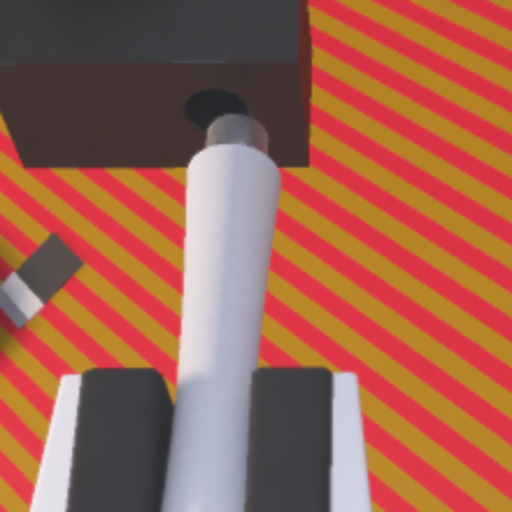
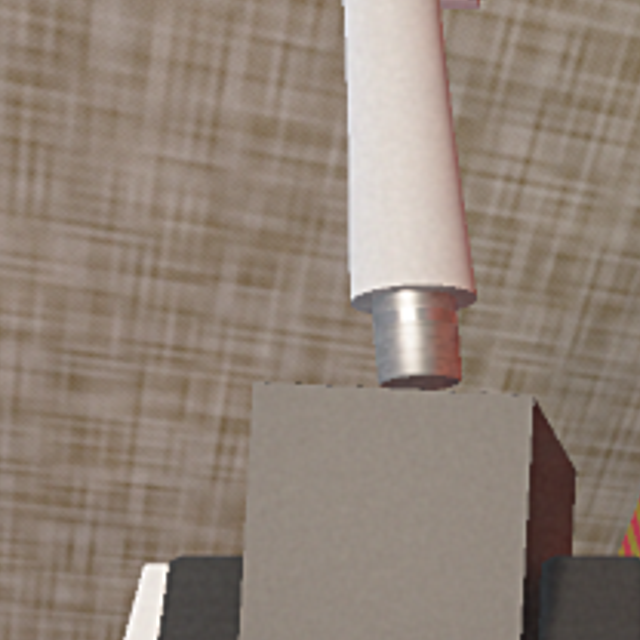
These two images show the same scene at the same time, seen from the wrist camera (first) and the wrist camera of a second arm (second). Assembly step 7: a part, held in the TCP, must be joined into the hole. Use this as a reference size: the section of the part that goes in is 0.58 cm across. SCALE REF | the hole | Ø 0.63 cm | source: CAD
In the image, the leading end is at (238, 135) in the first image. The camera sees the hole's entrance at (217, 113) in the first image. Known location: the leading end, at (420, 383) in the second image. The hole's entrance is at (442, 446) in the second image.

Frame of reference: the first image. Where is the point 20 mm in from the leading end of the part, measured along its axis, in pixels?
(224, 296)
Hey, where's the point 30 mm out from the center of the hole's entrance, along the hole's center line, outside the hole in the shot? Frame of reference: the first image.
(199, 378)
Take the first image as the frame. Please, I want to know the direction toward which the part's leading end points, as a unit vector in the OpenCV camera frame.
[-0.02, -0.84, 0.54]
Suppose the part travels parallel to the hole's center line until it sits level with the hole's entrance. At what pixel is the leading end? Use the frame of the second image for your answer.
(416, 450)
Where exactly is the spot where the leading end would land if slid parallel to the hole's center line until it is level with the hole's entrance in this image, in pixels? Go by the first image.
(240, 98)
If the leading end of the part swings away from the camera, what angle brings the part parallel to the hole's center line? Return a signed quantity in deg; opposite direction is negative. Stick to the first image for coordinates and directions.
-7.3
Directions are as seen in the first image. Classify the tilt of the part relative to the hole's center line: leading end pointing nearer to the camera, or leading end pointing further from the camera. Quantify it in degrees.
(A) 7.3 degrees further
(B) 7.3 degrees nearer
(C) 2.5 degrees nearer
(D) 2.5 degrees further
A
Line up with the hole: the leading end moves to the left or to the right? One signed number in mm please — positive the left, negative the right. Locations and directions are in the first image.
2
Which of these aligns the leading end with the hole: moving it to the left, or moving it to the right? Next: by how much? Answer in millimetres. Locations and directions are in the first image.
2 mm left
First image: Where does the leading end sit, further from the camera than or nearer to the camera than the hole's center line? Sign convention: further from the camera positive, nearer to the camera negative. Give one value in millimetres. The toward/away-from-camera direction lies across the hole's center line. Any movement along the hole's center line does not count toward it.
-3
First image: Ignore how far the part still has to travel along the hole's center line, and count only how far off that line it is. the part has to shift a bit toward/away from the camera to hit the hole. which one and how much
away, 3 mm
